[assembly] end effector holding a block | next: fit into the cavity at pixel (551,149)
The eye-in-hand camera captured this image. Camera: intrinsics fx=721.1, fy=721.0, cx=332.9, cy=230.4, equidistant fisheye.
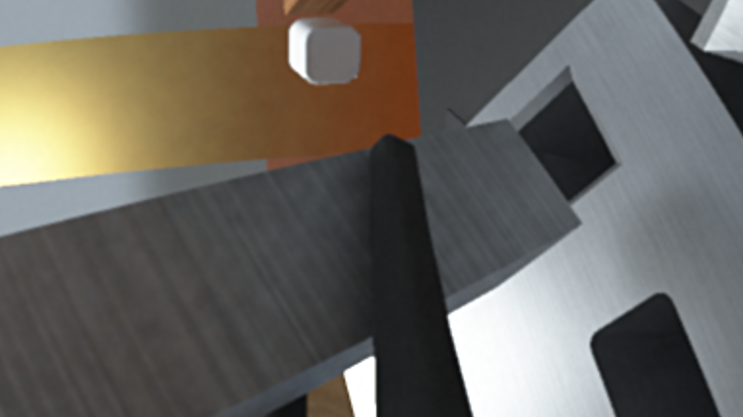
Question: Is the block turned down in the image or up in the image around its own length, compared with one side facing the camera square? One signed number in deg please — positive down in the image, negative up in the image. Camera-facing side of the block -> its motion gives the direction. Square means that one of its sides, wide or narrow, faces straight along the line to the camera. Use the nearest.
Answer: -15
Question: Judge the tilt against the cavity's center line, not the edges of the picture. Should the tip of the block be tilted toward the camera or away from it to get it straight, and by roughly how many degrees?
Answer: Toward the camera, 16°
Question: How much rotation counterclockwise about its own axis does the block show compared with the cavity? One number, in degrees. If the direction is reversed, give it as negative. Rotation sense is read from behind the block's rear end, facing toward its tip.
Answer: 0
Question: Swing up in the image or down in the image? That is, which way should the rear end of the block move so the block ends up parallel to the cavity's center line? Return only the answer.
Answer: Up
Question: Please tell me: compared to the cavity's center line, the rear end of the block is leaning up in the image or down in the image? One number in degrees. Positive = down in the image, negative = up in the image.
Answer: 15
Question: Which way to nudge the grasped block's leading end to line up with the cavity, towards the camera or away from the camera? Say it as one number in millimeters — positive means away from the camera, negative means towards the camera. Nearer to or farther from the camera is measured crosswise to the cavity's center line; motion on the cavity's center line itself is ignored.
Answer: 12.8
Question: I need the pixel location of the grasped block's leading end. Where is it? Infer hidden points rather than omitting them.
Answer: (504, 205)
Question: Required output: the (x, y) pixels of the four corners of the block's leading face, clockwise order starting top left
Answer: (435, 190), (508, 122), (579, 221), (498, 283)
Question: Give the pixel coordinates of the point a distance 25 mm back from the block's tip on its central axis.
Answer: (406, 244)
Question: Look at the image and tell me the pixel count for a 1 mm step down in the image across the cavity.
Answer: 5.3
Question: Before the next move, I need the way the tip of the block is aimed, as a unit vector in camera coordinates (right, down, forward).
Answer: [0.68, -0.23, 0.70]
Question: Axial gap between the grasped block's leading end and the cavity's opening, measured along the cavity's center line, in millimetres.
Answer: 23.3 mm
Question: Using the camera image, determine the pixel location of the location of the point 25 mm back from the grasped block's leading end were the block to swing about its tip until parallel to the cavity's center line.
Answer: (375, 181)
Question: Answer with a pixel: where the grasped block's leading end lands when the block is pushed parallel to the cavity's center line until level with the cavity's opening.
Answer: (591, 222)
